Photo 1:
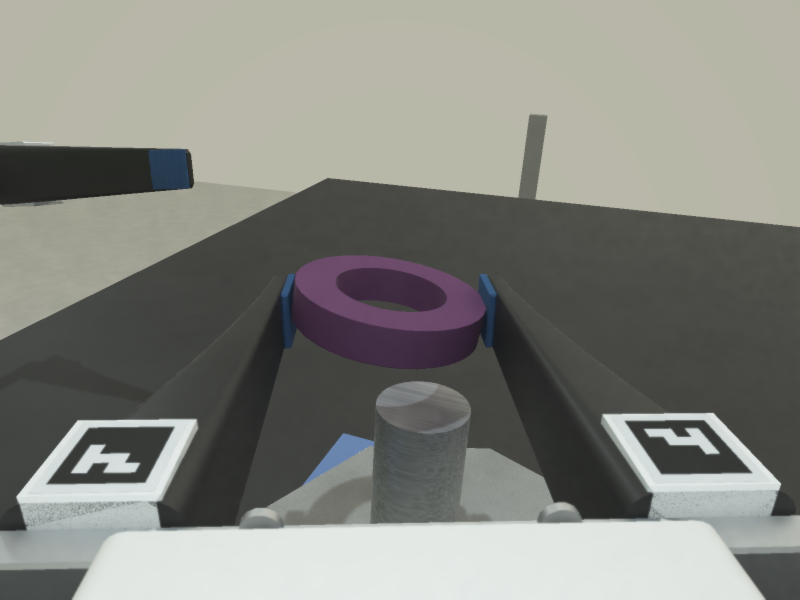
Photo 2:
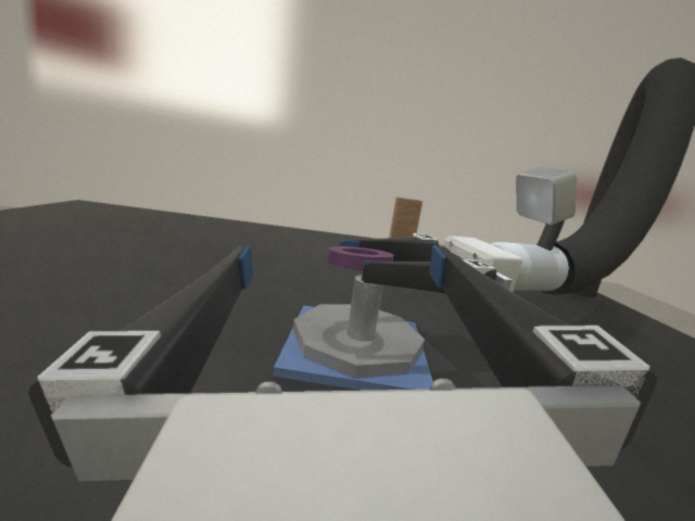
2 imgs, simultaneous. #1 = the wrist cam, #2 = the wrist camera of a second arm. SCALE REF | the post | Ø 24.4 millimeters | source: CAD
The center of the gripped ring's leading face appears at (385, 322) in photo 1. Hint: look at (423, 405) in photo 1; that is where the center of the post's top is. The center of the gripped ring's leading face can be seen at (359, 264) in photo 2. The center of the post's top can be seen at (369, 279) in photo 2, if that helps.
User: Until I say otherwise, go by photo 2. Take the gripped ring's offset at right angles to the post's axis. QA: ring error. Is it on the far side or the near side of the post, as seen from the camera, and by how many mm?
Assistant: Near side, 15.6 mm
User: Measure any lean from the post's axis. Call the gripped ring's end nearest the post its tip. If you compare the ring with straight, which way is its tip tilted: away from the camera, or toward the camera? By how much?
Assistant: Toward the camera, 6 degrees
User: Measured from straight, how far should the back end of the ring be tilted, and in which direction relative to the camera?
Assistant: 6°, toward the camera
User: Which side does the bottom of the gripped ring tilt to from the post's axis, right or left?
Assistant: Right
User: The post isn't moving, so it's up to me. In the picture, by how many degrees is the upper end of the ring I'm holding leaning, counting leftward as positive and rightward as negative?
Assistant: 3°
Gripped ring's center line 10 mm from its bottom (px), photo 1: (391, 288)
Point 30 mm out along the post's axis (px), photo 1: (432, 297)
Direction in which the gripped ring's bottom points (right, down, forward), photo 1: [-0.16, 0.91, 0.37]
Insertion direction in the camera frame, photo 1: [-0.05, 0.92, 0.38]
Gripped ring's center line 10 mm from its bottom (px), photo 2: (360, 251)
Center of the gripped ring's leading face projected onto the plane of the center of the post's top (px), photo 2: (356, 283)
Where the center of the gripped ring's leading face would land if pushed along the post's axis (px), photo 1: (382, 374)
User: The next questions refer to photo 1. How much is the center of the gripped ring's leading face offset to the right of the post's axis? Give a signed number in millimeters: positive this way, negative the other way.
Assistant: -11.4
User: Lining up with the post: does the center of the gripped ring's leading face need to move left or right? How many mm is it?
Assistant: Right, 11.4 mm
